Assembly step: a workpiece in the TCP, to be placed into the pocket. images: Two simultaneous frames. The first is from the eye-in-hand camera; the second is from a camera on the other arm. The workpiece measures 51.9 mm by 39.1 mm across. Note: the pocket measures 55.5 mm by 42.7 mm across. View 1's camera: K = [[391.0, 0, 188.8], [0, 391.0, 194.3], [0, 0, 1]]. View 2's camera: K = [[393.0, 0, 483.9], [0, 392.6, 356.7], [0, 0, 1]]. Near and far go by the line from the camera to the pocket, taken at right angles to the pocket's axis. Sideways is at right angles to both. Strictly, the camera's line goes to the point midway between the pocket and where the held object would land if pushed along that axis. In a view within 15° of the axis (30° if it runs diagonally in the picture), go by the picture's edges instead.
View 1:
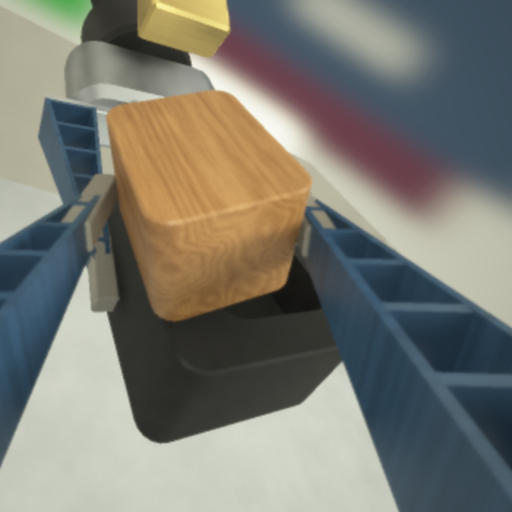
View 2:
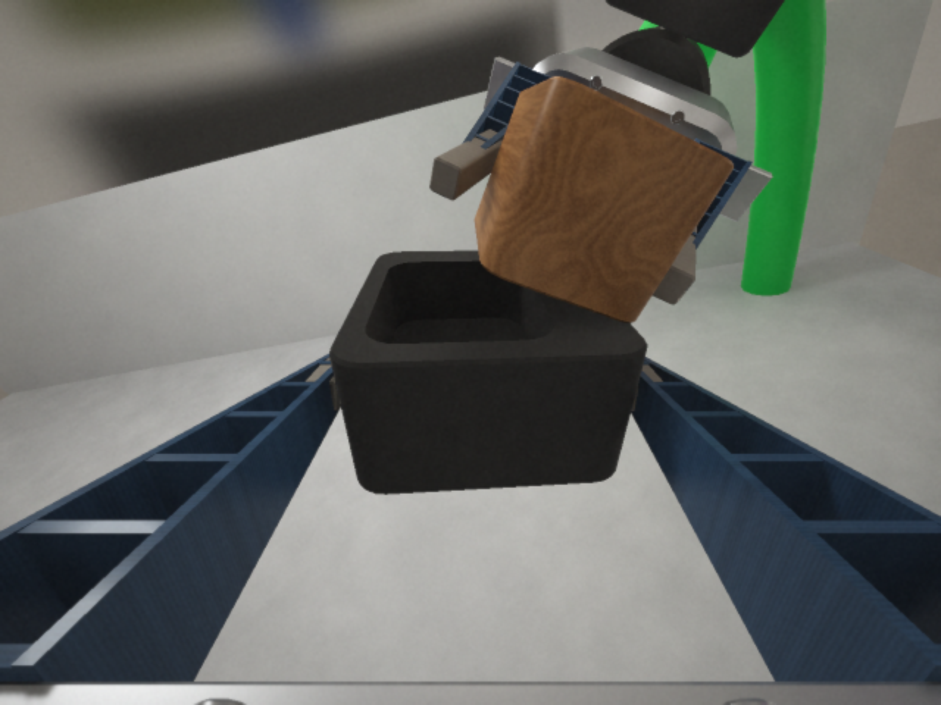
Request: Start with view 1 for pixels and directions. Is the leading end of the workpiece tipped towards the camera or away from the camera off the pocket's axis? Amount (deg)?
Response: away, 14°
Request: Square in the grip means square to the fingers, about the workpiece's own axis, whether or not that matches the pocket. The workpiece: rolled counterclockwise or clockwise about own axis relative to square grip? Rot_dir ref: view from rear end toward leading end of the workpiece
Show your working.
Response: Across its leading end, its midline runs from (136, 253) to (251, 223)
Square in the fingers, that would run from (134, 235) to (257, 238)
So it's rolled about 21° counterclockwise
Answer: counterclockwise
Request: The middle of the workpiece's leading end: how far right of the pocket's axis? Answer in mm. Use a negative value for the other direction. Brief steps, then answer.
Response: Leading end at (195, 237), pocket at (243, 248)
Gap along the axis ≈ 6.9 mm
Pushed straight in, it lands at (188, 253)
Its miss has a component of 46.7 px left
Scale that way ≈ 3.02 px/mm
Offset = 46.7 / 3.02 = 15.5 mm
Answer: -15.5
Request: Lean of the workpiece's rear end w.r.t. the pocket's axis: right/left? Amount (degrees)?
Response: left, 15°
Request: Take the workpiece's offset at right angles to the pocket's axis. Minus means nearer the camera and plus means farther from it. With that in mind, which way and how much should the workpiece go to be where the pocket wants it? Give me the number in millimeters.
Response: +16.9 mm
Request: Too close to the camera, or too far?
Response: Too close.
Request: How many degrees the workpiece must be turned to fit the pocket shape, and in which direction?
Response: 2° counterclockwise
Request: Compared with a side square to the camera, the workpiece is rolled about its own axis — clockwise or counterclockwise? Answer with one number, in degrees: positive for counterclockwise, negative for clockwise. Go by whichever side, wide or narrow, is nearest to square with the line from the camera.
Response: 21
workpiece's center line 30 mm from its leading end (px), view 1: (197, 157)
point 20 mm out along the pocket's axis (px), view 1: (269, 204)
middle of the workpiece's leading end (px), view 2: (543, 264)
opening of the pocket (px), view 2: (458, 292)
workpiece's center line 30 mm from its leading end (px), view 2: (599, 146)
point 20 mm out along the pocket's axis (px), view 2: (457, 215)
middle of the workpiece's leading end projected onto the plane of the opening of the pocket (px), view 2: (541, 288)
